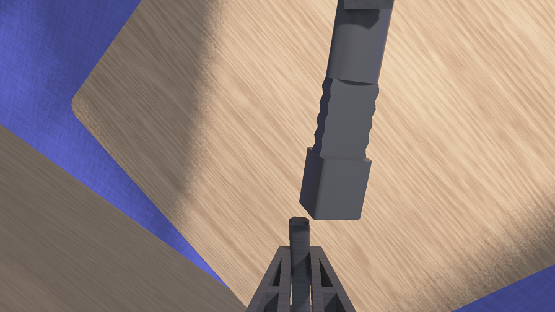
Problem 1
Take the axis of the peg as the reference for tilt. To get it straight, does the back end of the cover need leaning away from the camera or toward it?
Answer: Toward the camera
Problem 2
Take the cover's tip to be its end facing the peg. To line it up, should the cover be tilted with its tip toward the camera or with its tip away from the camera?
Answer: Tilt it 11° with its tip away from the camera.
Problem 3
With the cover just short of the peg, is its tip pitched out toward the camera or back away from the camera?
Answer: Out toward the camera
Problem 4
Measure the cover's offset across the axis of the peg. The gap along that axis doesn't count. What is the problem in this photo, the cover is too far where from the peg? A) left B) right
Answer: B
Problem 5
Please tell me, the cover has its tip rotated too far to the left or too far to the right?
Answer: Too far to the left.
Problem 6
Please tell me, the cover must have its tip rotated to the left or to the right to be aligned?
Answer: To the right.
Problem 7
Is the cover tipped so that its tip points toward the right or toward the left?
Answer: Its tip points toward the left.
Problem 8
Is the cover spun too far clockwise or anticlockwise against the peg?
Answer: anticlockwise
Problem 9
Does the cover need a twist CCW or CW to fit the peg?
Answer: It needs a 26° twist CW.
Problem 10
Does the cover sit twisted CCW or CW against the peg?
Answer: It sits twisted 26° CCW.
